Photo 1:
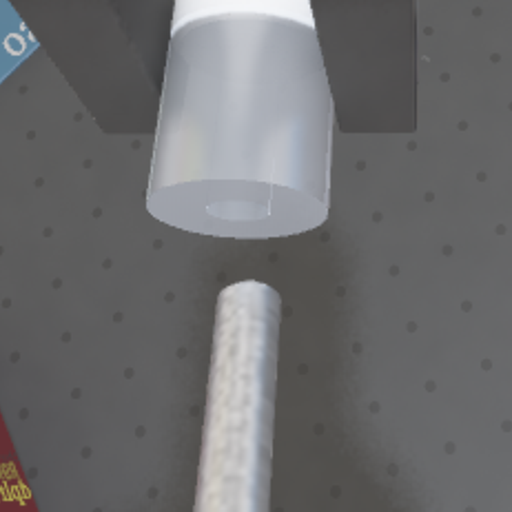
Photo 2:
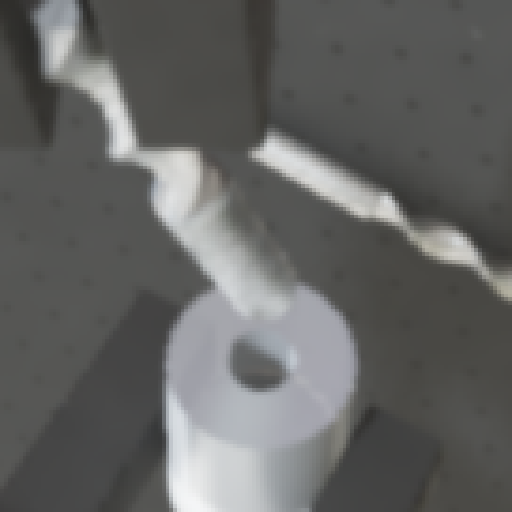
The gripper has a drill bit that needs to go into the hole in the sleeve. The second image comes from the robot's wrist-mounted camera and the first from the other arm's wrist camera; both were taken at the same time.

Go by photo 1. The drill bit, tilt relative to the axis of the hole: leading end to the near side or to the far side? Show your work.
If it were straight, the drill bit would be seen about 76° from end-on
It's seen about 56° from end-on
Its back end leans 76 - 56 = 20° to the near side, so its leading end points to the far side
=> Far side
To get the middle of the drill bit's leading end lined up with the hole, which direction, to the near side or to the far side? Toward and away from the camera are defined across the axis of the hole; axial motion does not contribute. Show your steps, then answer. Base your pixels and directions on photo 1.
Photo 1: leading end at [249, 295], hole at [238, 210]
Photo 2: leading end at [266, 289], hole at [261, 360]
Let g be the gap along the axis, d the offset away from photo 1's camera, and s the offset to the right in photo 1
s ≈ 2.2 mm
In photo 1 it looks 9.2 mm out along the axis: 0.95 g + 0.32 d = 9.2
In photo 2 it looks 0.2 mm across the axis (right is positive): 0.63 d - 0.77 s = 0.2
Solving: g = 8.7 mm, d = 3.0 mm
=> Near side
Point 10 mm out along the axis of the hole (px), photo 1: [229, 299]
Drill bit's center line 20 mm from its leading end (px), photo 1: [234, 471]
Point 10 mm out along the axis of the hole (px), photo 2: [263, 313]
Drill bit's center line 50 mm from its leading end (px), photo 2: [143, 127]
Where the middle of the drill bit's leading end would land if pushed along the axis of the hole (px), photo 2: [264, 330]
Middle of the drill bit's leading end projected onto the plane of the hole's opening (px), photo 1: [256, 219]
